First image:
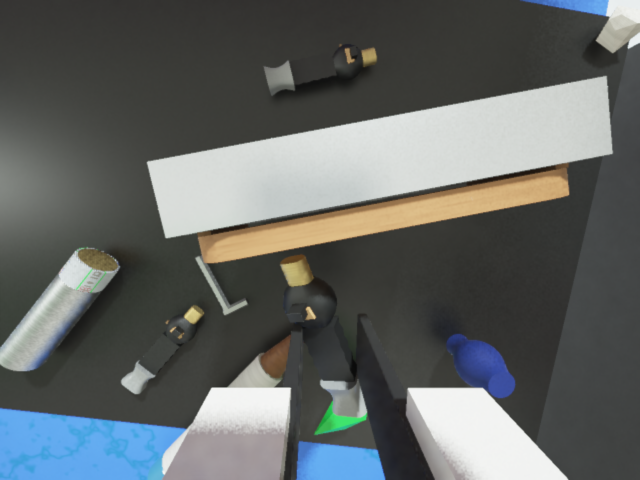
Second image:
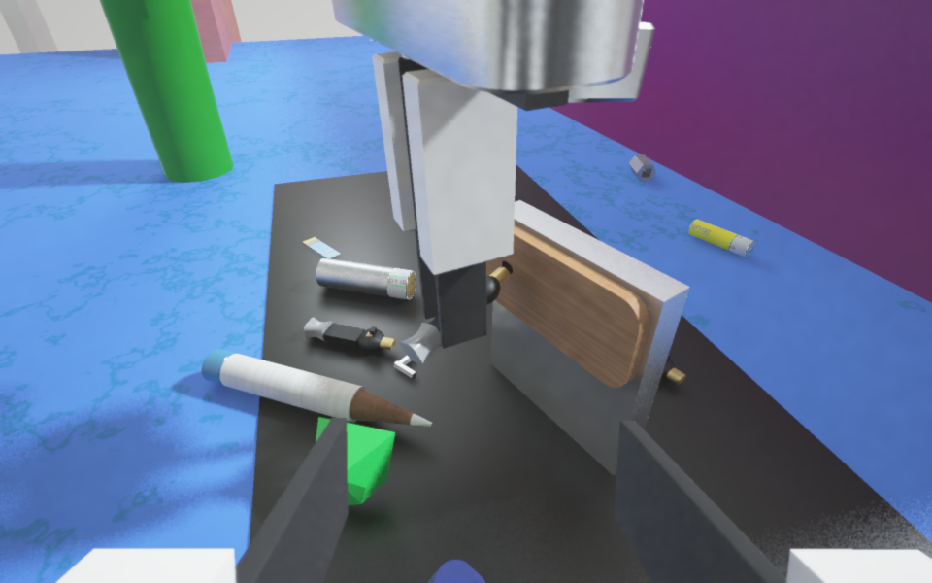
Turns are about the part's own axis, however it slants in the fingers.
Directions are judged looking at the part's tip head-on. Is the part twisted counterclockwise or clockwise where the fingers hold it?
clockwise

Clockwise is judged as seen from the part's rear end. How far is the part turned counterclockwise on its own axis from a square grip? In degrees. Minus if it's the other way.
+21

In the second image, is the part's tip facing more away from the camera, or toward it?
away

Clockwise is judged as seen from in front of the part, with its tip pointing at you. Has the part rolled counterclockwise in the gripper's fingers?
no

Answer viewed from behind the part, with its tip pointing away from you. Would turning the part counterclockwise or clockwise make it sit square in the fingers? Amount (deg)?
clockwise, 21°
